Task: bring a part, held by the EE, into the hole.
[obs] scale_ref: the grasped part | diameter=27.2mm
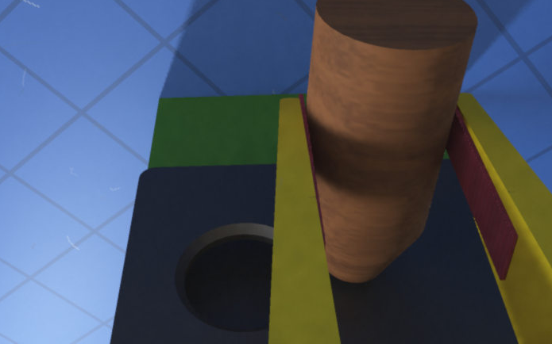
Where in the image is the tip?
[351, 258]
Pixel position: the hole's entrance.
[244, 272]
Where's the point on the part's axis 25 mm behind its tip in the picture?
[366, 174]
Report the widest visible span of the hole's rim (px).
122
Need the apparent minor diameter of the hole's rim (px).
94
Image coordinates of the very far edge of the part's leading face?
[350, 236]
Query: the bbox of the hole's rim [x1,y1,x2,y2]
[183, 229, 305, 323]
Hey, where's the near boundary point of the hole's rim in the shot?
[238, 323]
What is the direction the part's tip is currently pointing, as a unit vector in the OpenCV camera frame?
[-0.01, 0.82, 0.58]
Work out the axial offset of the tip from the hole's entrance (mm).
2.6
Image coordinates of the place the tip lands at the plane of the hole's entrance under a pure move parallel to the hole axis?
[350, 266]
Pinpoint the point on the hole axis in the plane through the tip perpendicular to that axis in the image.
[243, 265]
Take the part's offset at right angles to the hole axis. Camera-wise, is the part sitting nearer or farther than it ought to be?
farther
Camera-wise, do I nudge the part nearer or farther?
nearer
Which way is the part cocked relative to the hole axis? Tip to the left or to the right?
left
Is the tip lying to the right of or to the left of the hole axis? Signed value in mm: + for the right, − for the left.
24.1
